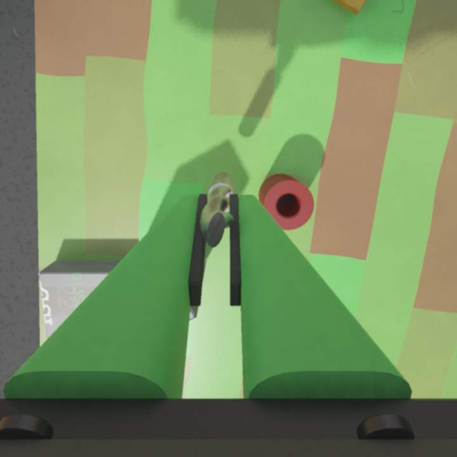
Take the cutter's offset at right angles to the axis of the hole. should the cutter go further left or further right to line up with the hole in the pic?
further right

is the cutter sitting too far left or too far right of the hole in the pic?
too far left

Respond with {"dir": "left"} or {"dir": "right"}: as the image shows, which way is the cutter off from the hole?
{"dir": "left"}

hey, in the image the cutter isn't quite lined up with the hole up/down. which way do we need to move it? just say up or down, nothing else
down

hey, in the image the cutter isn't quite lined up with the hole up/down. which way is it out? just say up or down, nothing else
up

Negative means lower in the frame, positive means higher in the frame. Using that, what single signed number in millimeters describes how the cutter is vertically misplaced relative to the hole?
+9.3 mm
